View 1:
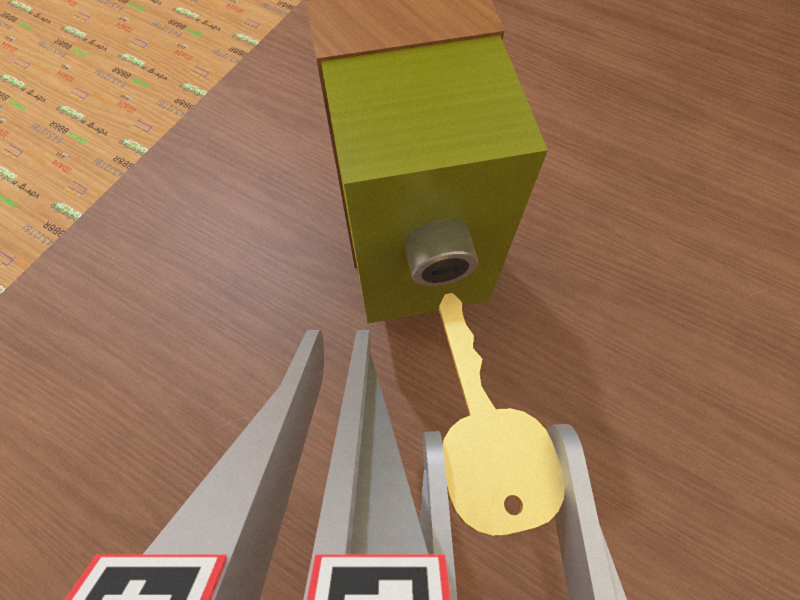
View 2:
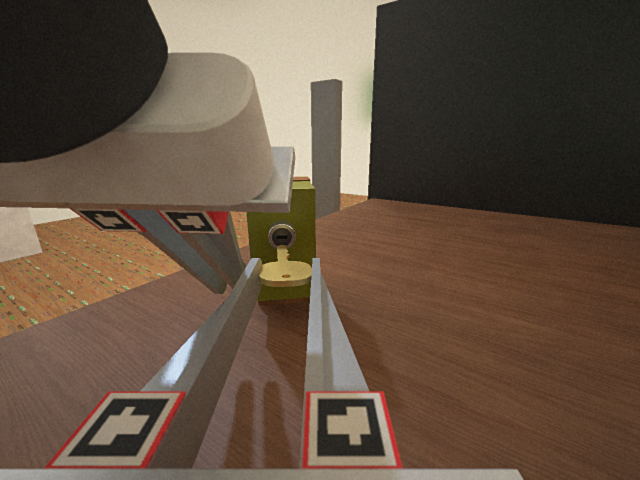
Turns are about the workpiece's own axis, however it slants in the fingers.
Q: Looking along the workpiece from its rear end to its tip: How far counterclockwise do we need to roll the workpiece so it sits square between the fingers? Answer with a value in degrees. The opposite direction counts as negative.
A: 1

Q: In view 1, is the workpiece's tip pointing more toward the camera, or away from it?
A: Away

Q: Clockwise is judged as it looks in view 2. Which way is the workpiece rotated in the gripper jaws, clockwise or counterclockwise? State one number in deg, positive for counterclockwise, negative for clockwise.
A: -1
